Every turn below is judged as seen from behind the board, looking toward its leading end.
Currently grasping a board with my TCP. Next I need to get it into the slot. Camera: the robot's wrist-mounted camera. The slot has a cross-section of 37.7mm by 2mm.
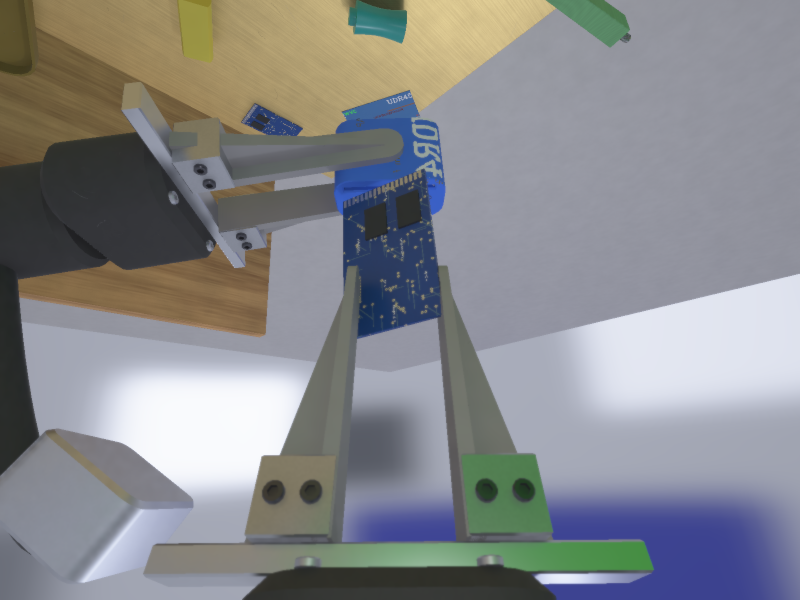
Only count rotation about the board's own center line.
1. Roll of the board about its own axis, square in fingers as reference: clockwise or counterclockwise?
counterclockwise
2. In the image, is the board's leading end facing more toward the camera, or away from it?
away
